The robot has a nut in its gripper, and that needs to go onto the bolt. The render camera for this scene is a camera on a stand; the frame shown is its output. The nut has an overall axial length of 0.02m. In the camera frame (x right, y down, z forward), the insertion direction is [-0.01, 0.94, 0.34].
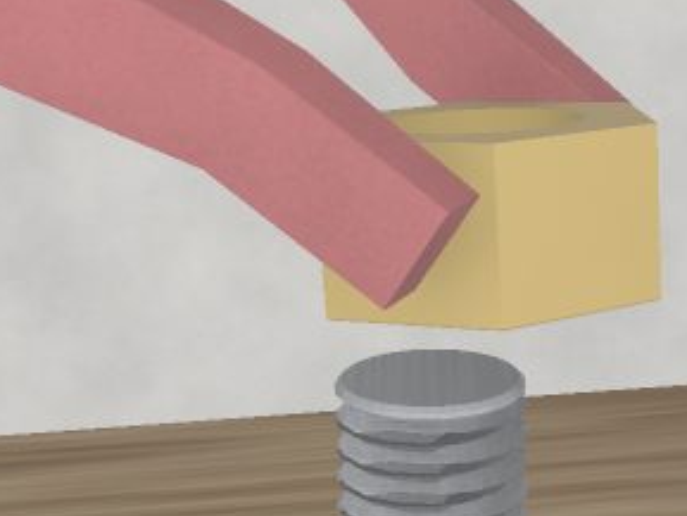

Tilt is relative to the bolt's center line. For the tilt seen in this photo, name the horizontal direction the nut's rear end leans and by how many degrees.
Left, 2°
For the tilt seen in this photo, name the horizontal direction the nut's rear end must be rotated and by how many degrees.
Right, 2°
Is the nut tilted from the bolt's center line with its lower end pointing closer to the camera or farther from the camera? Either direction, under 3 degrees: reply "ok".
Closer
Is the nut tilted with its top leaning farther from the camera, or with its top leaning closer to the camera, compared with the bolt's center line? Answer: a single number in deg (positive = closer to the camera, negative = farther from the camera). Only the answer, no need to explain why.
-4
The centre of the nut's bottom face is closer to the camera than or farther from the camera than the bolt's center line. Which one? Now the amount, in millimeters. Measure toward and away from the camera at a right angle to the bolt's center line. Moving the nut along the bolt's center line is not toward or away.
Farther, 1 mm
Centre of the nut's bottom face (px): (488, 291)
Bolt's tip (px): (430, 376)
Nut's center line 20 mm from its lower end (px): (480, 123)
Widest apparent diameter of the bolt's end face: 179 px
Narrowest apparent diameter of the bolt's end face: 57 px
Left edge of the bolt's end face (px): (341, 377)
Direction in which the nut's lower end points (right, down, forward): [0.04, 0.96, 0.27]
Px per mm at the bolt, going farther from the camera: 2.7
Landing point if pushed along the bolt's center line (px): (489, 374)
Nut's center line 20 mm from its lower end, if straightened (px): (487, 125)
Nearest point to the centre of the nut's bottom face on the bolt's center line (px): (429, 293)
